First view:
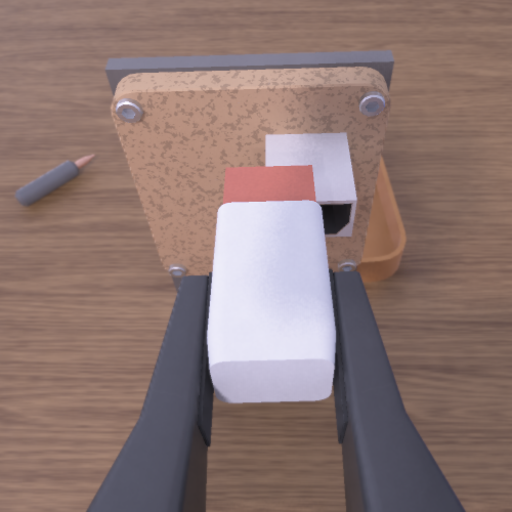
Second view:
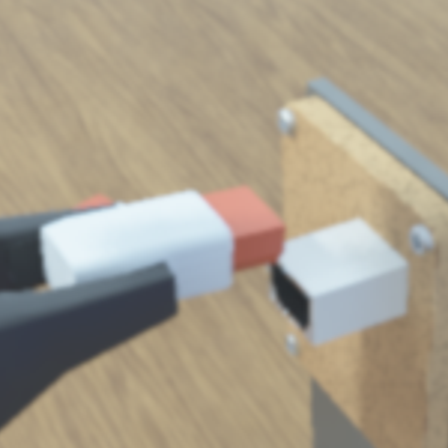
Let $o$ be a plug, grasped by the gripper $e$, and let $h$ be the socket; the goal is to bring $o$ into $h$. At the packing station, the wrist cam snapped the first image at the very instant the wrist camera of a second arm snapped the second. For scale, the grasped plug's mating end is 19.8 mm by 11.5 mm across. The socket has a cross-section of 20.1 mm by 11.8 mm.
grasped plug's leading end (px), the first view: (269, 184)
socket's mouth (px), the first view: (310, 220)
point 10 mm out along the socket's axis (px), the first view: (313, 250)
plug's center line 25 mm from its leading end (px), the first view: (271, 265)
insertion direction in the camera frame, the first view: [-0.02, -0.78, 0.62]
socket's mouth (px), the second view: (290, 296)
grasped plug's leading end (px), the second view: (265, 226)
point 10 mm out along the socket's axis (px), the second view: (252, 309)
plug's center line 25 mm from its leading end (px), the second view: (167, 249)
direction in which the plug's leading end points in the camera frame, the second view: [0.88, -0.27, 0.40]
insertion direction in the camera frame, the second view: [0.88, -0.33, 0.35]
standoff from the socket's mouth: 1 mm
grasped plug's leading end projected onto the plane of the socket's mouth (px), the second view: (268, 225)
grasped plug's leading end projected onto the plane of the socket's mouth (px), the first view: (269, 182)
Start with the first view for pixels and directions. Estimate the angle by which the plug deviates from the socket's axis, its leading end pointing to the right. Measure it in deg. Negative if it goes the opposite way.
0
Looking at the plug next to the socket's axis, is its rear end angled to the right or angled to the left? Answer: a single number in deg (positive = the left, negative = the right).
0
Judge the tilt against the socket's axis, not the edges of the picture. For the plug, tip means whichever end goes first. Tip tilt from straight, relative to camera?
4° away from the camera.
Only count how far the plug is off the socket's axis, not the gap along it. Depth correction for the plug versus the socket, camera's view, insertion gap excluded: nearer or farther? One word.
farther
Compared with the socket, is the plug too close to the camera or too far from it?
Too close
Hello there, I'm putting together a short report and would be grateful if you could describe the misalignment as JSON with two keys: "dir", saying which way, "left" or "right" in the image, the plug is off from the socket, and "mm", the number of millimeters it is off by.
{"dir": "left", "mm": 10}
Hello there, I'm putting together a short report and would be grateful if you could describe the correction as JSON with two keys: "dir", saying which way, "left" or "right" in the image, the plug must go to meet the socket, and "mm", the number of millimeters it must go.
{"dir": "right", "mm": 10}
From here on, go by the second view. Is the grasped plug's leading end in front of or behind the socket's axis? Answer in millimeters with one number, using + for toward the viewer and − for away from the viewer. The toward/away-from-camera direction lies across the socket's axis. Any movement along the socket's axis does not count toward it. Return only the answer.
0
